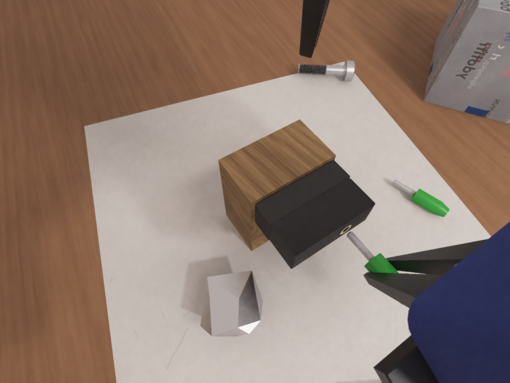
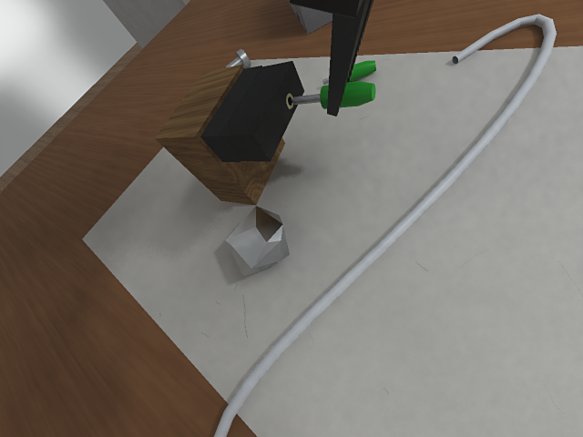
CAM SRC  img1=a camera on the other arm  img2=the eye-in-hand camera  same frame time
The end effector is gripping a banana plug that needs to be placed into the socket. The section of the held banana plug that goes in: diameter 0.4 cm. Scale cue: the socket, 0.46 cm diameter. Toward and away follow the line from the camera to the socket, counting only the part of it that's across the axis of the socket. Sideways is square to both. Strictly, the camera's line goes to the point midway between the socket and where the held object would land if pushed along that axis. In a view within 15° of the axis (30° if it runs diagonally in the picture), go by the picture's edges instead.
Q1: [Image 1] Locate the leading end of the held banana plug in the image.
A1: [348, 233]
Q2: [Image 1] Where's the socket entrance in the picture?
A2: [345, 229]
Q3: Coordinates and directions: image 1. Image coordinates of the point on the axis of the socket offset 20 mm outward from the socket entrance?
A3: [371, 258]
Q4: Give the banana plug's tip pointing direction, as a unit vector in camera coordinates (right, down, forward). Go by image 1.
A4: [-0.55, -0.70, 0.45]
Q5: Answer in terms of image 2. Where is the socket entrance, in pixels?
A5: [289, 101]
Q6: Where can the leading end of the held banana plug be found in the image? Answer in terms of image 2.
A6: [293, 100]
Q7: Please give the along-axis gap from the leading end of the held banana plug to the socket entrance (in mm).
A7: 2.5 mm
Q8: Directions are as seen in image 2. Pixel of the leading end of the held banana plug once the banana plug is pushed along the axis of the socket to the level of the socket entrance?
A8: [289, 101]
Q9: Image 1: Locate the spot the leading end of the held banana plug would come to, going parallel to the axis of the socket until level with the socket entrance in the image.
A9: [345, 229]
